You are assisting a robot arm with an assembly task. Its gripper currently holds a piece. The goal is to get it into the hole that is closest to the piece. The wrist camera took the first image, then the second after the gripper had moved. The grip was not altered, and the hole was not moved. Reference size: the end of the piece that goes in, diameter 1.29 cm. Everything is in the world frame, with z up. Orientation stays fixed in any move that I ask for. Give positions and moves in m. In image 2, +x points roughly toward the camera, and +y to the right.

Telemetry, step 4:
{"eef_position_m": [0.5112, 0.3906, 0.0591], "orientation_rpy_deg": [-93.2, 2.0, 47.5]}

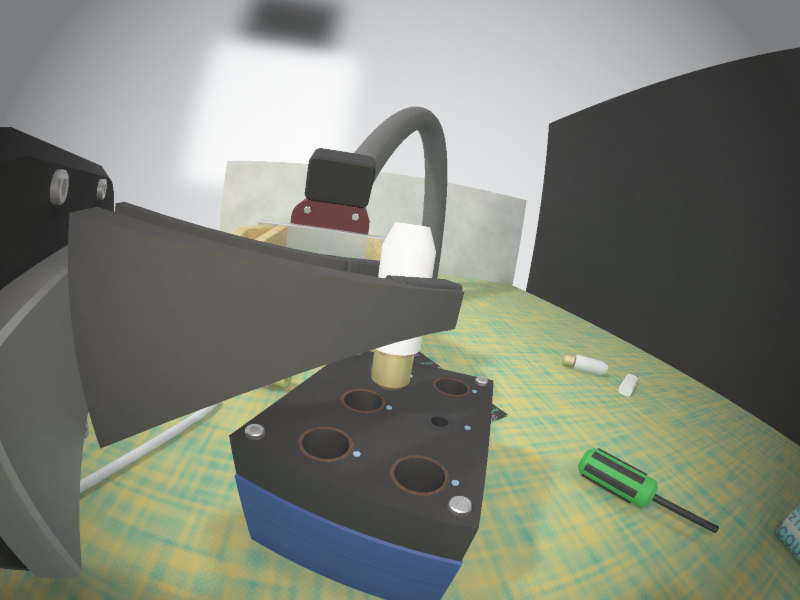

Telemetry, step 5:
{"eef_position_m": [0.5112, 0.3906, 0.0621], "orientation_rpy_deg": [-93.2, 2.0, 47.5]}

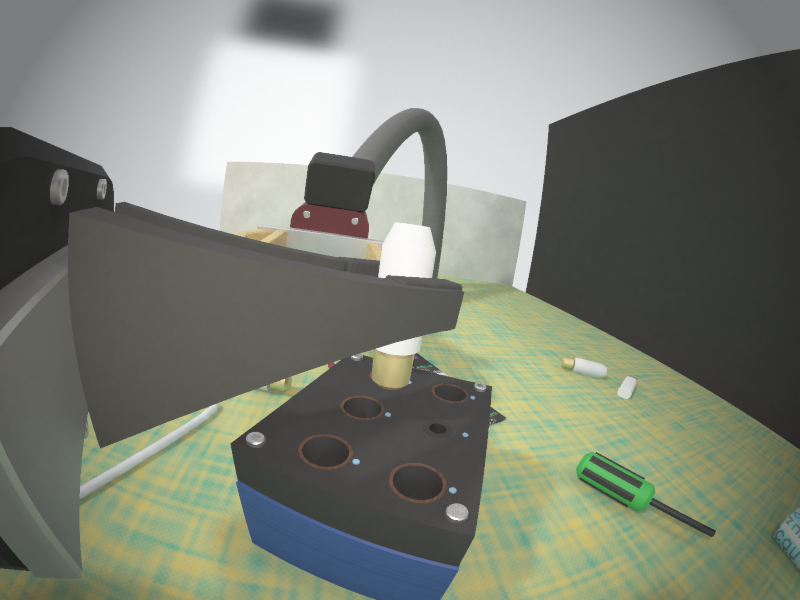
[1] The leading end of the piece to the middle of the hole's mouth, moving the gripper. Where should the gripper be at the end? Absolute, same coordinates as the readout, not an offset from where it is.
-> [0.5100, 0.3822, 0.0496]

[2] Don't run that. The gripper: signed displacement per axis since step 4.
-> [0.0000, 0.0000, 0.0030]
